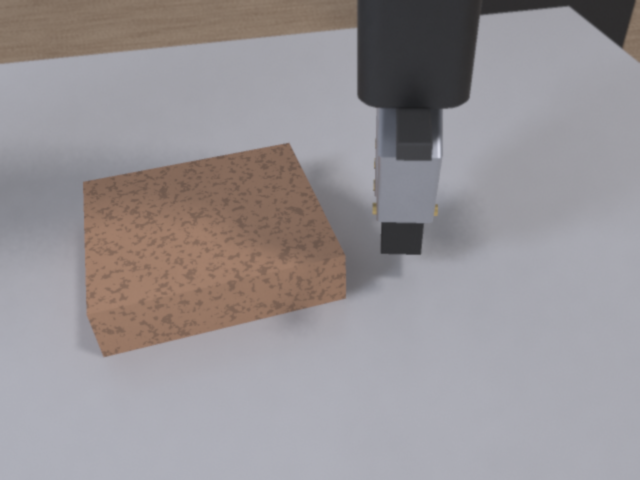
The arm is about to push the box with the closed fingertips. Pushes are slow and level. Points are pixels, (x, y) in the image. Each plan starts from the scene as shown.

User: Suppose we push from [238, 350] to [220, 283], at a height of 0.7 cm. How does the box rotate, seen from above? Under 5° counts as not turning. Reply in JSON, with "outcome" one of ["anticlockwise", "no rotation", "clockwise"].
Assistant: {"outcome": "no rotation"}

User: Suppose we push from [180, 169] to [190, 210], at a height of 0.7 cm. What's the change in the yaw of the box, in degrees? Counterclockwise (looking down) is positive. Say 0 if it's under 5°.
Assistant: 0

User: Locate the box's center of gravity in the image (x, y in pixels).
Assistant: [207, 237]
